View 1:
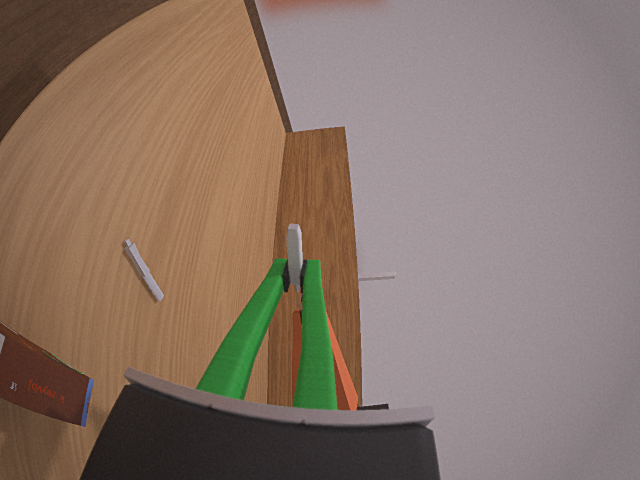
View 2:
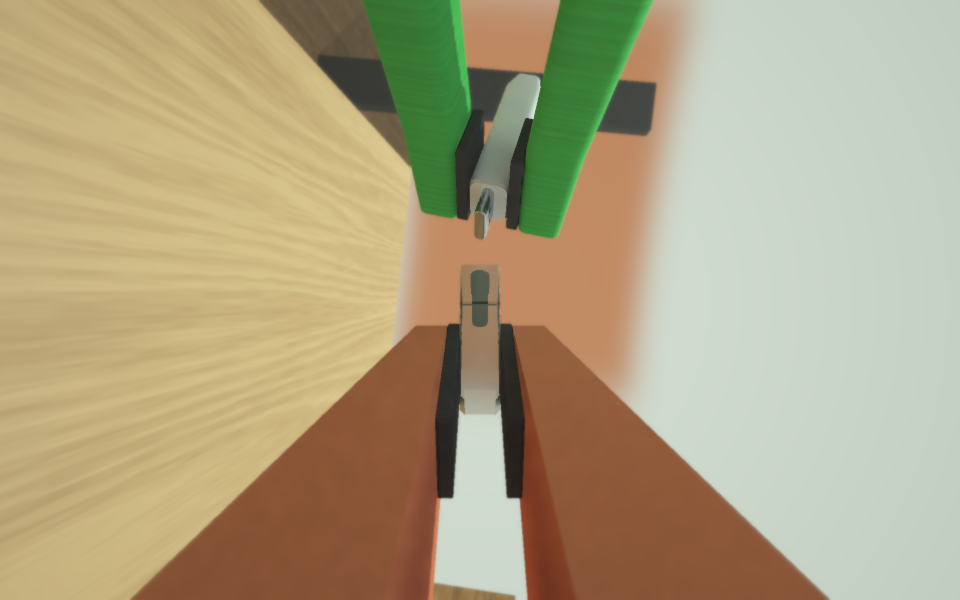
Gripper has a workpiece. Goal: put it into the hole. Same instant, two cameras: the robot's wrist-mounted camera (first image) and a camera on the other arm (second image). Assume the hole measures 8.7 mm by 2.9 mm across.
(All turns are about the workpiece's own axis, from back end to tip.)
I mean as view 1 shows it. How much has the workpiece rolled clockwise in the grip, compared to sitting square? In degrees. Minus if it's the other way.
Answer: 0
